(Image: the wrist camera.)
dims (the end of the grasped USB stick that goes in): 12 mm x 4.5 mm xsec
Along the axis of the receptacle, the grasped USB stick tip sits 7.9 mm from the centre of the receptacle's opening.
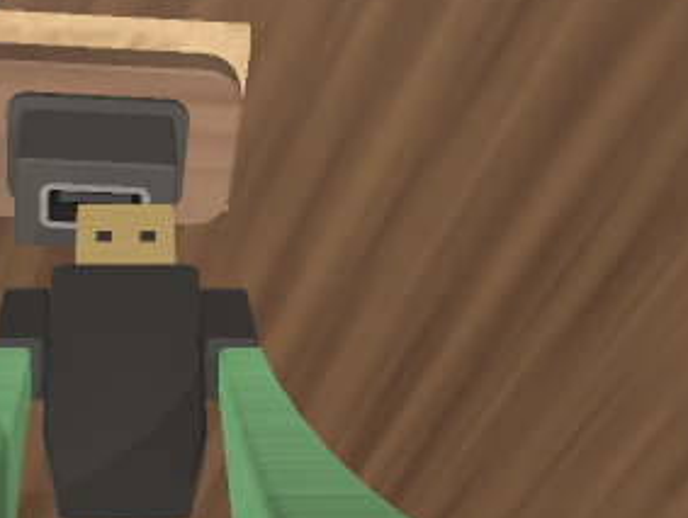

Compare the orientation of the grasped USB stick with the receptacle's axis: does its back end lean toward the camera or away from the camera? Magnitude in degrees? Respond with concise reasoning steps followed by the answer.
Tip at [125, 215]
30 mm back along its center line: [125, 415]
If it were straight, that would be at [125, 379]
The difference has a component of 39.8 px away from the camera
At about 6.68 px/mm, that's 39.8 / 6.68 = 6.0 mm
Its back end leans asin(6.0 / 30) = 12° that way, so its tip points toward the camera
Answer: away, 12°
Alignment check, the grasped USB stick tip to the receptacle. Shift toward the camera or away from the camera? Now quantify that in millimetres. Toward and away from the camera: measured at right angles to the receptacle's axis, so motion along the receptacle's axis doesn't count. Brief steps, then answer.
Tip at [125, 215], receptacle at [94, 207]
Gap along the axis ≈ 7.9 mm
Pushed straight in, it lands at [125, 180]
Its miss has a component of 28.1 px toward the camera
Scale that way ≈ 6.32 px/mm
Offset = 28.1 / 6.32 = 4.4 mm
Answer: away, 4.4 mm
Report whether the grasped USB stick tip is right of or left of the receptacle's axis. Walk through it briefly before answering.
Tip at [125, 215], receptacle at [94, 207]
Gap along the axis ≈ 7.9 mm
Pushed straight in, it lands at [125, 180]
Its miss has a component of 30.7 px right
Scale that way ≈ 7.55 px/mm
Offset = 30.7 / 7.55 = 4.1 mm
Answer: right
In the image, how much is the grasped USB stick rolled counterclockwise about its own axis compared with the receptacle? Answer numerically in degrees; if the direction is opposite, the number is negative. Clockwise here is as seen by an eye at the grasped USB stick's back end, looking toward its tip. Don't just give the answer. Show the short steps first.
Across its tip, its midline runs from [78, 215] to [173, 215]
Matched to the receptacle, that would run from [78, 213] to [173, 217]
So it's rolled about 3° counterclockwise
Answer: 3
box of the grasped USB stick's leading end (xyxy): [77, 202, 174, 227]
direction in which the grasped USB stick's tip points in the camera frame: [0.00, -0.79, 0.61]
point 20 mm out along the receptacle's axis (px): [90, 302]
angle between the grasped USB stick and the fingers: 26°
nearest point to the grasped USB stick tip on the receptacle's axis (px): [93, 243]
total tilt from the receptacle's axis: 11°
